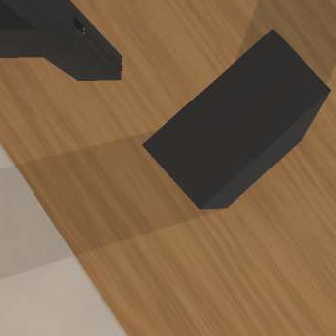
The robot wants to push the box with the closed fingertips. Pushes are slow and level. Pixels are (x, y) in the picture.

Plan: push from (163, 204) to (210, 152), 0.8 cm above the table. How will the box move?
It slides, and turns clockwise by about 35° (seen from above).
